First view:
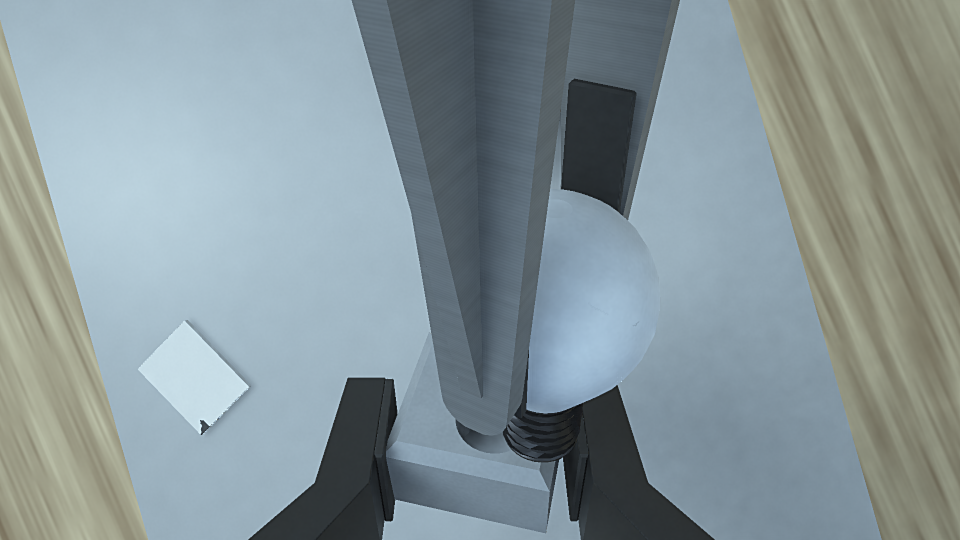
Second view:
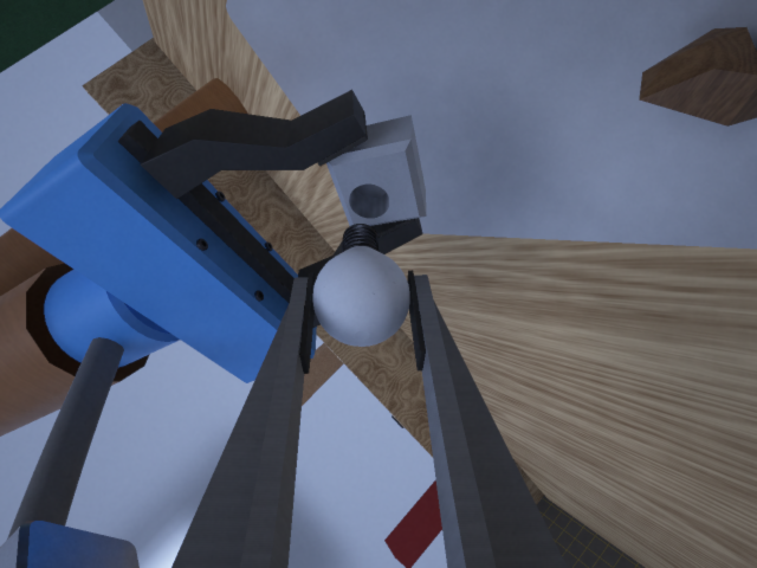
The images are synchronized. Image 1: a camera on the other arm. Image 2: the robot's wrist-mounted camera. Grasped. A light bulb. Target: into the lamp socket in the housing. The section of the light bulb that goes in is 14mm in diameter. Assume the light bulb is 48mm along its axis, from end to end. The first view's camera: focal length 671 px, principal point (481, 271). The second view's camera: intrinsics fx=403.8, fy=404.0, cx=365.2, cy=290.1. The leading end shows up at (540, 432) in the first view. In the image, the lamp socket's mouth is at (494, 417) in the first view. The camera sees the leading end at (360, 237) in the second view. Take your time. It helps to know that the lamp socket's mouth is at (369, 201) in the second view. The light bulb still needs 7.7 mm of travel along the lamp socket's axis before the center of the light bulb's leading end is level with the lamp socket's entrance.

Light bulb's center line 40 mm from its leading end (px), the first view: (552, 257)
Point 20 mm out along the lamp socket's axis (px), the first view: (492, 356)
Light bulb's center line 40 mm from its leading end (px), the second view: (361, 314)
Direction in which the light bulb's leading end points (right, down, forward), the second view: [-0.02, -0.71, 0.70]
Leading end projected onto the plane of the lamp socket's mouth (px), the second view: (361, 224)
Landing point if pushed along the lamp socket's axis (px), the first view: (539, 453)
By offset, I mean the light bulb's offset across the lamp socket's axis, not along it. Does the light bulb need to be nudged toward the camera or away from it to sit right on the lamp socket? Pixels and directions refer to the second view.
Toward it
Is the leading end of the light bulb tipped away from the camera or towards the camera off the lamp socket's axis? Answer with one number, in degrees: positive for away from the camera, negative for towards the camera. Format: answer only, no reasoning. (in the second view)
2.9
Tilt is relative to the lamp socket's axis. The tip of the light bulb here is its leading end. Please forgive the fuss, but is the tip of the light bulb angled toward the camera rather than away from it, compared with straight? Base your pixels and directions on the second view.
No
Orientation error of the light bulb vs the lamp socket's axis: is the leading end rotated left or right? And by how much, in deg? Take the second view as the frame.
Left, 5.9°
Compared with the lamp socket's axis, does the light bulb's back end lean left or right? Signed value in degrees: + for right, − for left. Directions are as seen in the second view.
5.9
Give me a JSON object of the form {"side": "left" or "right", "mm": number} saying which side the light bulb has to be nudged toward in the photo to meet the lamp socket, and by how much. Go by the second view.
{"side": "right", "mm": 1.6}
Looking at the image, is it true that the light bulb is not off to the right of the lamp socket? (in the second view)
Yes
